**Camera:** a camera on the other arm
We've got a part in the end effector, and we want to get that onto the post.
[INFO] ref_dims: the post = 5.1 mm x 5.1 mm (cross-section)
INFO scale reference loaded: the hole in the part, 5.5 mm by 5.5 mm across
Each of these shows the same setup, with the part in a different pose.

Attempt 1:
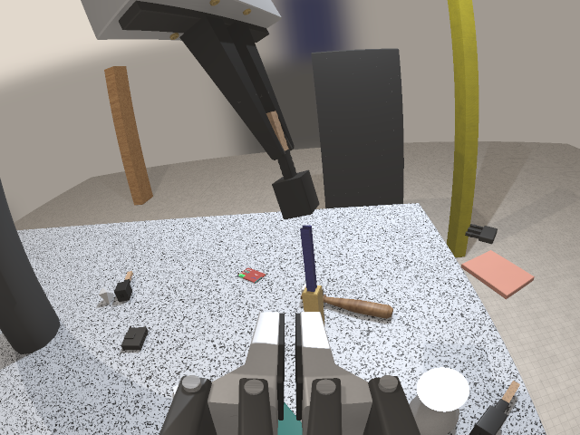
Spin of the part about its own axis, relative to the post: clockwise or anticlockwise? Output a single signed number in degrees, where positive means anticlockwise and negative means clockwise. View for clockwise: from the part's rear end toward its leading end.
1
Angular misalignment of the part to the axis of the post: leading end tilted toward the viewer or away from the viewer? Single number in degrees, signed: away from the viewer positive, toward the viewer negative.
-8
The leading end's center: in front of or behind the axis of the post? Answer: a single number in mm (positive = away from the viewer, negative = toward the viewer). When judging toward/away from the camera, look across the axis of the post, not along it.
0.9
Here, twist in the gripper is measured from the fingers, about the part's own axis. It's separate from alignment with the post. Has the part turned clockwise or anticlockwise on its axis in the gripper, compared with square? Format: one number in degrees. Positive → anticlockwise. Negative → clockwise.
0
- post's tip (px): (305,227)
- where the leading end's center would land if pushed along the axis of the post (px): (303,226)
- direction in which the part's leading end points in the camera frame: [0.31, 0.91, 0.27]
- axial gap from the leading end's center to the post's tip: 9.1 mm

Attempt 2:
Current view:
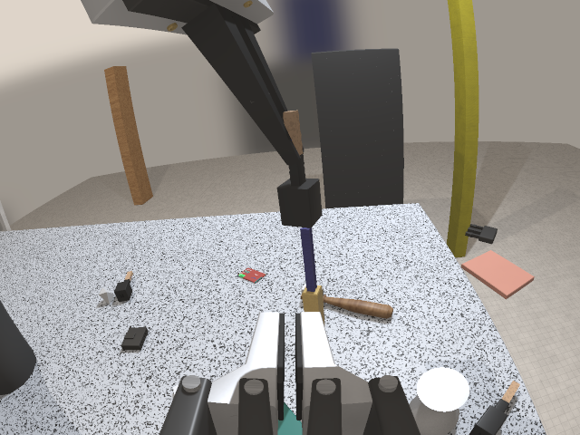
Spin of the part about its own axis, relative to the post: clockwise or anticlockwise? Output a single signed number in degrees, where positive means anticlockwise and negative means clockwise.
-4
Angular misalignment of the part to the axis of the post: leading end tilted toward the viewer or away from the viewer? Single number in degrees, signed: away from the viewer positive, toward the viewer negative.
-1
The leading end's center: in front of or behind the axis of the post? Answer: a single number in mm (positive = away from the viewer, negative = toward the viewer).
-8.0
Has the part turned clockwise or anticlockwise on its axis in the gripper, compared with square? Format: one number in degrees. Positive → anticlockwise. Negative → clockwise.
-15
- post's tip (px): (305,227)
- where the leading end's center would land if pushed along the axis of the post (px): (303,234)
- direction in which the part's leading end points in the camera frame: [0.11, 0.91, 0.39]
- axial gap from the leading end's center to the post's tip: 8.2 mm

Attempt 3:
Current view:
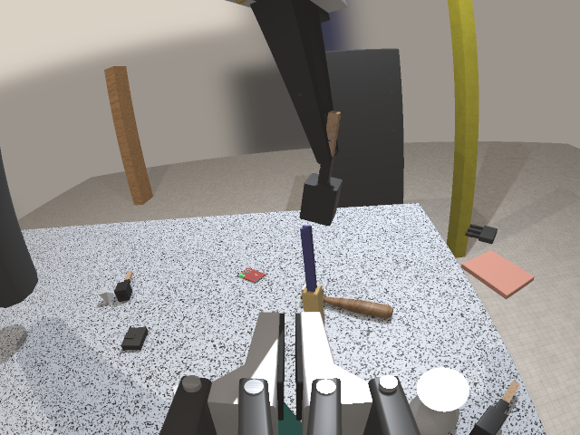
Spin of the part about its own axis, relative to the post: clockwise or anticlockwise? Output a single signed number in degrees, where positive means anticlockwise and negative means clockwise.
2
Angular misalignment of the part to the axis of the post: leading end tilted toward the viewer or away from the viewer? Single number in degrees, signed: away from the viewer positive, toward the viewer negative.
5
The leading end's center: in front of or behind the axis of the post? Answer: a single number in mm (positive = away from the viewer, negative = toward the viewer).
-2.5
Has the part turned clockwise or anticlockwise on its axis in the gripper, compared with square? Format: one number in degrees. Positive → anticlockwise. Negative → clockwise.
2
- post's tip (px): (305,227)
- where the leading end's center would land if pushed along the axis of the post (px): (319,228)
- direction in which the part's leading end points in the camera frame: [-0.11, 0.86, 0.49]
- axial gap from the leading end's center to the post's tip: 7.4 mm

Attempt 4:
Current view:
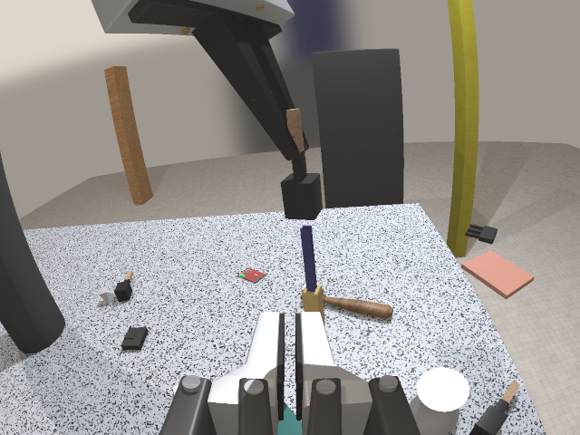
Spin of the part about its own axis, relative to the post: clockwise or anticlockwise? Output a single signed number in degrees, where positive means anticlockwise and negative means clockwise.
0
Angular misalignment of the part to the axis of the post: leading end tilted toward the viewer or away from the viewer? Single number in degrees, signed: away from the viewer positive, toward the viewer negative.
0
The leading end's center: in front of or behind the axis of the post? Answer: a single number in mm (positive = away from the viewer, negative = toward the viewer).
0.0
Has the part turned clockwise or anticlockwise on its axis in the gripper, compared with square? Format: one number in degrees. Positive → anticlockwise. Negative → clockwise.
0
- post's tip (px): (305,227)
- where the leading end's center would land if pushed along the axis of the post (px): (305,227)
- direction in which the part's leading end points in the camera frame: [0.11, 0.91, 0.41]
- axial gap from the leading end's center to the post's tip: 8.5 mm

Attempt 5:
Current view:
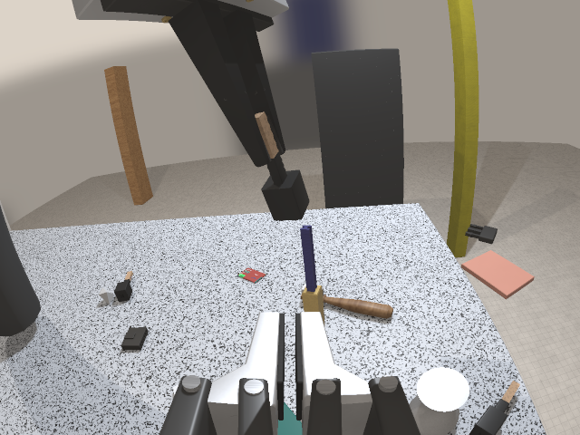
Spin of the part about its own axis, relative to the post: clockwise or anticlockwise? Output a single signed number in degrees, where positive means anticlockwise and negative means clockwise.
0
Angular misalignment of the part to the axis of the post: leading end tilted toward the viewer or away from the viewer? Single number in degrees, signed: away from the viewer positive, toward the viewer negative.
12
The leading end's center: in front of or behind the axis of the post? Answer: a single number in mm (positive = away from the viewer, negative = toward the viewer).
0.5
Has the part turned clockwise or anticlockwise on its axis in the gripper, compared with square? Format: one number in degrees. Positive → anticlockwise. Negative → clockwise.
-1
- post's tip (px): (305,227)
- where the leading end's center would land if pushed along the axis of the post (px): (294,228)
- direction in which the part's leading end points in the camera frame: [0.29, 0.77, 0.57]
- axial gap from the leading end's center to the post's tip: 10.6 mm

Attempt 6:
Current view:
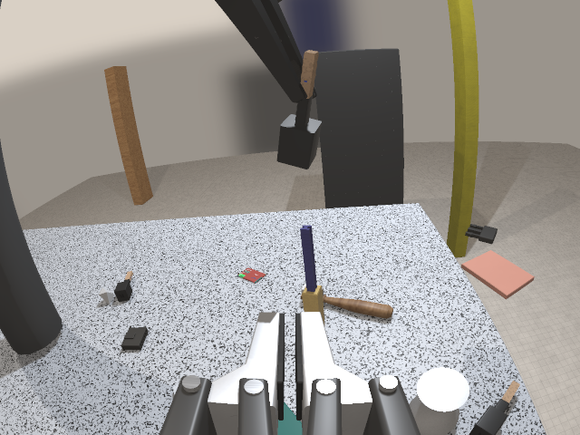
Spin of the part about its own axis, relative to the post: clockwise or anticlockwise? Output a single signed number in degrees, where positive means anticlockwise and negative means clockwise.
2
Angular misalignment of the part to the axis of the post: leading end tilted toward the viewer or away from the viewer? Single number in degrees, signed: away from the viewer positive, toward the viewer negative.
17
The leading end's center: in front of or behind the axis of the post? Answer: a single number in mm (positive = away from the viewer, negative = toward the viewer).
2.8
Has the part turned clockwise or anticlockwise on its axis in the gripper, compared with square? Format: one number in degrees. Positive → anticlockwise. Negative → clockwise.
5
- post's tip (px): (305,227)
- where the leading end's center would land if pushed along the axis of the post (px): (304,225)
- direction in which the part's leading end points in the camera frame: [-0.11, 0.75, 0.66]
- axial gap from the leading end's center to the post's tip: 38.6 mm

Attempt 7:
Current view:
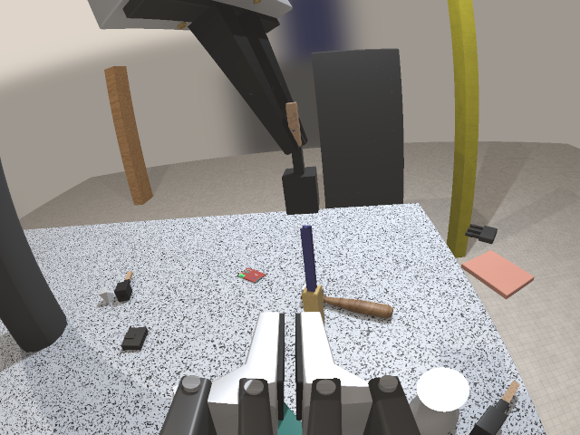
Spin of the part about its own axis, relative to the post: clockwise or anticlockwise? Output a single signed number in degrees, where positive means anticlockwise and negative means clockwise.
14
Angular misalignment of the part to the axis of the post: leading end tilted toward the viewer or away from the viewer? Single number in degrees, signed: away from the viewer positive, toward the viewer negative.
1
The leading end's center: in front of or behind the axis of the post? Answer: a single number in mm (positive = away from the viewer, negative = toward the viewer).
0.1
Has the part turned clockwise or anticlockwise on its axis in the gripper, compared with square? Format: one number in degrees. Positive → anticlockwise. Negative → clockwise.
14
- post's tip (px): (305,227)
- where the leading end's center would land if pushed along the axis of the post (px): (305,227)
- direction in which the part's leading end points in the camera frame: [0.12, 0.90, 0.42]
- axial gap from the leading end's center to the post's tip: 11.8 mm

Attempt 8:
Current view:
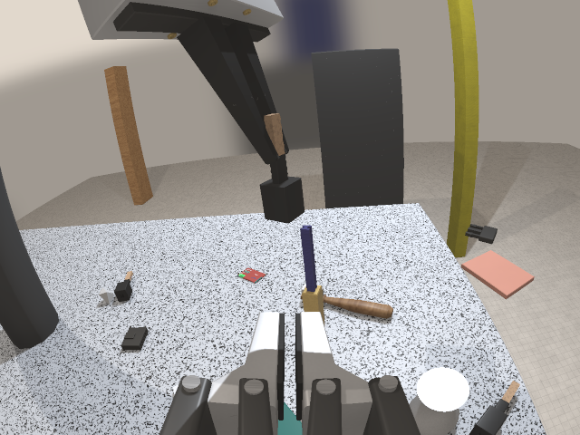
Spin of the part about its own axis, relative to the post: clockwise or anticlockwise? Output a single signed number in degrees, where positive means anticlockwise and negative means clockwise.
-14
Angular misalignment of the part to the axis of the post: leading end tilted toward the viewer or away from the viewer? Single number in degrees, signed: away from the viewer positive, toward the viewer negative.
0
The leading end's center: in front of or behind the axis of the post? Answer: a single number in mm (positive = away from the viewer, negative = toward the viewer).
3.9
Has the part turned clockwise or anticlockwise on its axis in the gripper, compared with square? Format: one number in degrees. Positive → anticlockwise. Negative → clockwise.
-14
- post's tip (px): (305,227)
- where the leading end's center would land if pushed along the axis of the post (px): (286,226)
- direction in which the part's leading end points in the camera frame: [0.11, 0.91, 0.41]
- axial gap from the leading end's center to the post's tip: 6.8 mm
